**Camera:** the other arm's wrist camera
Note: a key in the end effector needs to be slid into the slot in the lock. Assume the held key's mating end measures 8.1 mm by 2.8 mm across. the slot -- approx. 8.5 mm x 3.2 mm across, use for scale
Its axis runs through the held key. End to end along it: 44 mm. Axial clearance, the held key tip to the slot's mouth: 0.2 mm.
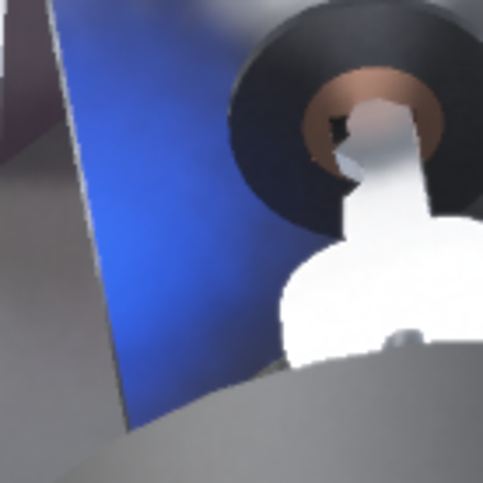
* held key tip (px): [370, 112]
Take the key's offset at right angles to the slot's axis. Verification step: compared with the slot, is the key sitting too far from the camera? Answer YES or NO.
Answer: NO
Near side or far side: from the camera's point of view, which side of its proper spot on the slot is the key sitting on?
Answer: Near side
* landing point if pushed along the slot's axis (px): [370, 111]
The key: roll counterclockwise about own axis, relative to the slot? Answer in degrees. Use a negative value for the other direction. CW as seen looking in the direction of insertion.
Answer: 9.1
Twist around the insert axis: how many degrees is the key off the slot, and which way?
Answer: 9.1°, counterclockwise
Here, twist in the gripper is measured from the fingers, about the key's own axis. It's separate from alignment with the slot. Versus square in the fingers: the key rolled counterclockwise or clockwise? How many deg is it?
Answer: clockwise, 19.2°
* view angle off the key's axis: 34.2°
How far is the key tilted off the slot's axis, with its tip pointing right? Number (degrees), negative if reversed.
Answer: -1.3
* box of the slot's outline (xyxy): [329, 107, 416, 143]
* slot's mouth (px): [373, 125]
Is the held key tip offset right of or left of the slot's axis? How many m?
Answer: left, 0.0001 m
